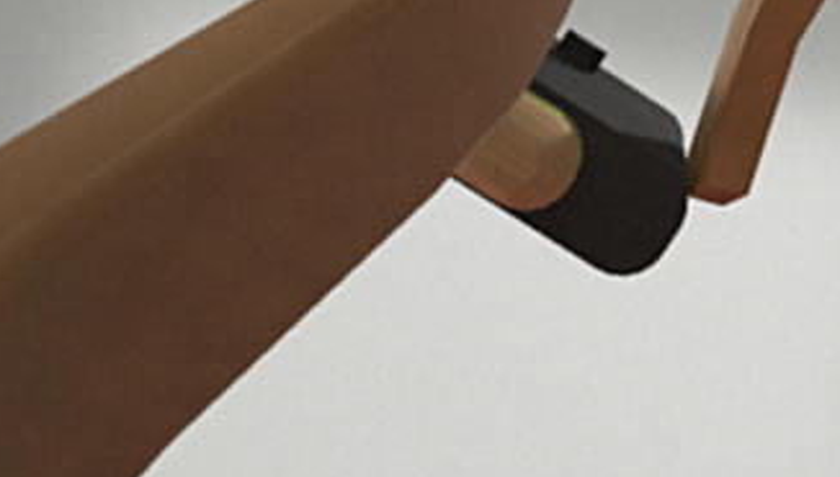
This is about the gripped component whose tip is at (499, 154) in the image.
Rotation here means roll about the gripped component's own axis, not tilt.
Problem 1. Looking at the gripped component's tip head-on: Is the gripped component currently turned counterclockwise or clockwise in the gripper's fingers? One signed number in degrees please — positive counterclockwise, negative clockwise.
-16
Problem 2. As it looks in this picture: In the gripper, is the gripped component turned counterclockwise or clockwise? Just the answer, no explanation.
Clockwise
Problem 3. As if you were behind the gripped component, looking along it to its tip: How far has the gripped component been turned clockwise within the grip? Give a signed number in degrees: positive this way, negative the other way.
-16
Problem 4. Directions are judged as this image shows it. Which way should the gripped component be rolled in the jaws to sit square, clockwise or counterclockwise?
Counterclockwise
